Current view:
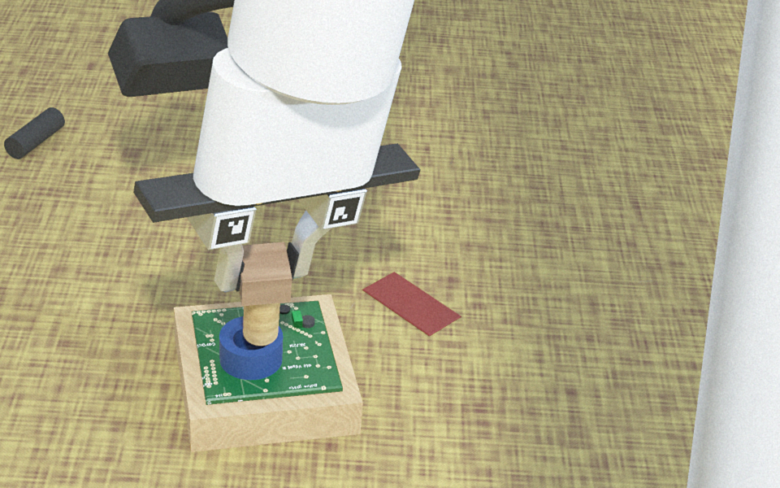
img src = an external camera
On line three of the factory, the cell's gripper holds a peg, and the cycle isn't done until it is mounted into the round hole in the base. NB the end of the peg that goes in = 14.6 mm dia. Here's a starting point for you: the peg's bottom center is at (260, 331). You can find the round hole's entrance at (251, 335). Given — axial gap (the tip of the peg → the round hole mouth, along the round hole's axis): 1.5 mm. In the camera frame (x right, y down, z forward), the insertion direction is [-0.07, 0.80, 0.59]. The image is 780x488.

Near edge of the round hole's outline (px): (251, 347)
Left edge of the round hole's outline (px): (233, 335)
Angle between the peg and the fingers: 12°
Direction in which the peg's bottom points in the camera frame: [-0.10, 0.68, 0.73]
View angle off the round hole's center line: 50°
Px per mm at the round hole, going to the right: 2.4
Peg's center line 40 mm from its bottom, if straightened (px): (261, 255)
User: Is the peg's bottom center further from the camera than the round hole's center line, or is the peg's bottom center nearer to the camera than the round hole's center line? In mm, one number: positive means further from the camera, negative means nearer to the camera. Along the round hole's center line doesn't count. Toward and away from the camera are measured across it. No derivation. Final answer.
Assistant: 0.8
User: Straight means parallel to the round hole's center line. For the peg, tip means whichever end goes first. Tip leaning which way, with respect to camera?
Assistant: Away from the camera.
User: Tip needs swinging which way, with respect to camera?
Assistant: Toward the camera.
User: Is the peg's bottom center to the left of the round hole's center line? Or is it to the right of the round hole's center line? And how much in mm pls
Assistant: Right, 3.9 mm
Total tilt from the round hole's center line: 11°
